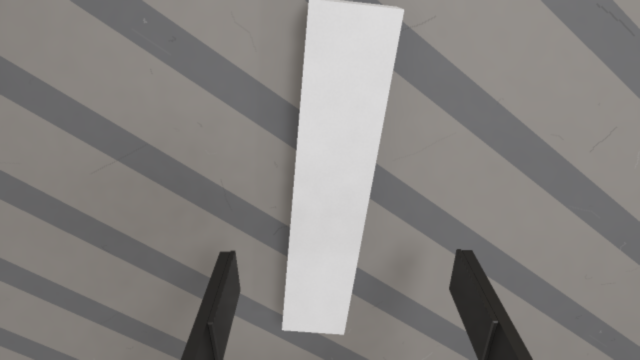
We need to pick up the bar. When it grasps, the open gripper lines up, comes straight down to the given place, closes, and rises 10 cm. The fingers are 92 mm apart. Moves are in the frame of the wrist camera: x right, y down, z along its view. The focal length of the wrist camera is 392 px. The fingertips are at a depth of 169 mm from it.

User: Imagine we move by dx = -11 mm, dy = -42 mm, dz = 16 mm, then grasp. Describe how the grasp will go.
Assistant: It's held firmly, and lifts cleanly.
